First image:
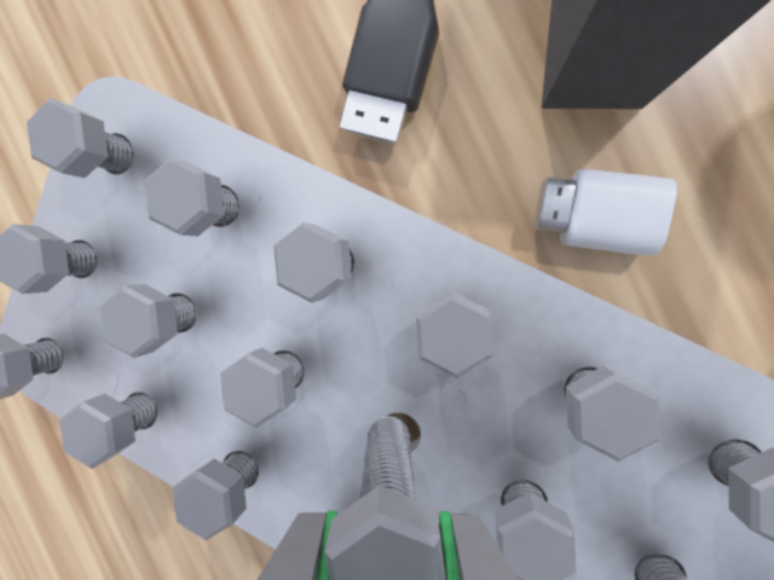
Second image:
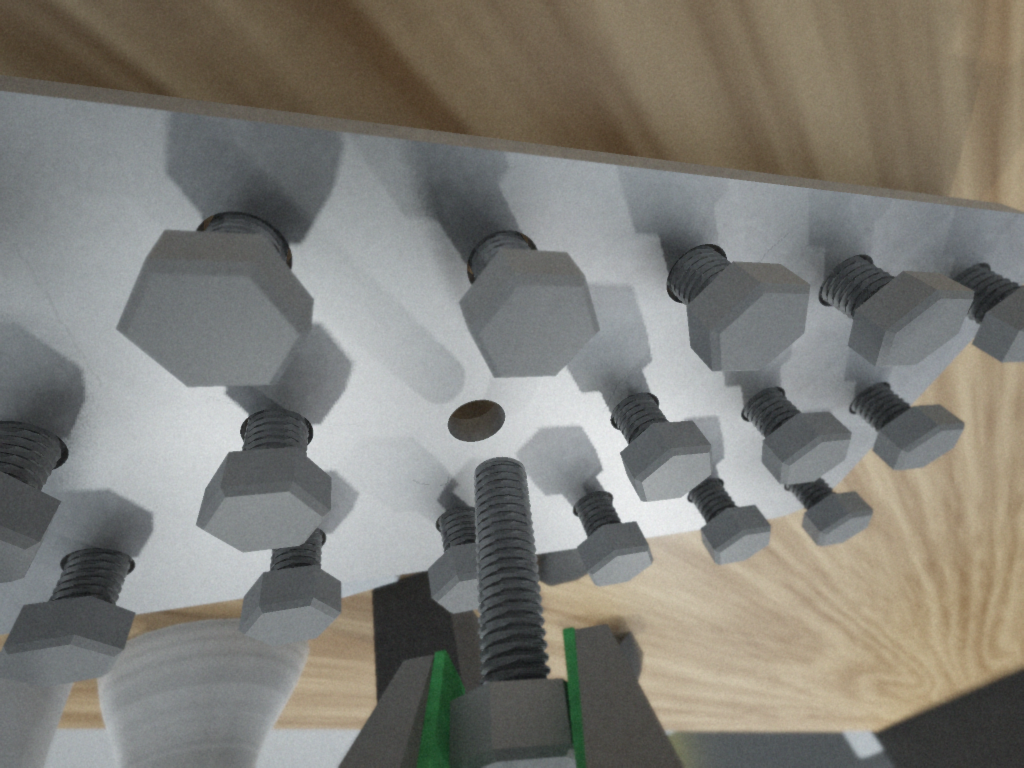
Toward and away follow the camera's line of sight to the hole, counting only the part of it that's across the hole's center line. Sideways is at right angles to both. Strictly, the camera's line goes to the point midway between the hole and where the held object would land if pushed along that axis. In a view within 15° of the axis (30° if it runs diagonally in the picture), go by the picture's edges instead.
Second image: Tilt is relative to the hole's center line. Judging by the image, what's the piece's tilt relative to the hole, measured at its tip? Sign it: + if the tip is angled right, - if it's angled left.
10°
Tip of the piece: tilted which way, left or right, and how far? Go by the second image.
10° to the right
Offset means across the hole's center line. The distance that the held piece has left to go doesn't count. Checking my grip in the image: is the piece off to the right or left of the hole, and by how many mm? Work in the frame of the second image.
Right, 1.2 mm
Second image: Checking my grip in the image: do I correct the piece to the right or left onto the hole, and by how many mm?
Left, 1.2 mm
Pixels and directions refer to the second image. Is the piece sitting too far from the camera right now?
Yes
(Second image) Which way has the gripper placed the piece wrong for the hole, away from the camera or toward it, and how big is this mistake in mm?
Away from the camera, 3.1 mm.
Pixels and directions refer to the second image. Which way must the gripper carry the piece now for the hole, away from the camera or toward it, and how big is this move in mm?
Toward the camera, 3.1 mm.
